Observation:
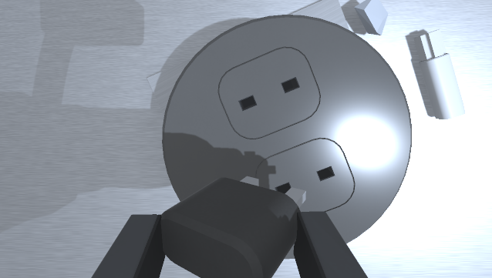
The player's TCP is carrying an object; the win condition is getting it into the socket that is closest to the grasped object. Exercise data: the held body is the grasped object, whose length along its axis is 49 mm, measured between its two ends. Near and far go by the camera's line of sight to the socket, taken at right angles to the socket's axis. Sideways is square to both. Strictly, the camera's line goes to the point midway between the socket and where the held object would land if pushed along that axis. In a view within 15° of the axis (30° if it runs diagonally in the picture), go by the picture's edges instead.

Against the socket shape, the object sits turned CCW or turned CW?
CW
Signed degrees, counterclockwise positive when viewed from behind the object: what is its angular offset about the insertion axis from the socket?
-23
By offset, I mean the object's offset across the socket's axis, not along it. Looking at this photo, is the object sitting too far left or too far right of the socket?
It's sitting too far left.
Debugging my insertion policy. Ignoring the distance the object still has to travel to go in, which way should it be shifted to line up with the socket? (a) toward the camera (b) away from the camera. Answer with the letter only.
b
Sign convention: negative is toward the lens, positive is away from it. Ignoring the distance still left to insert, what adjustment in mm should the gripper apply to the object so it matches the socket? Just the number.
8.6
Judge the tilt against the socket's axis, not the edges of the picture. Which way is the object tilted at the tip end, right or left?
Right
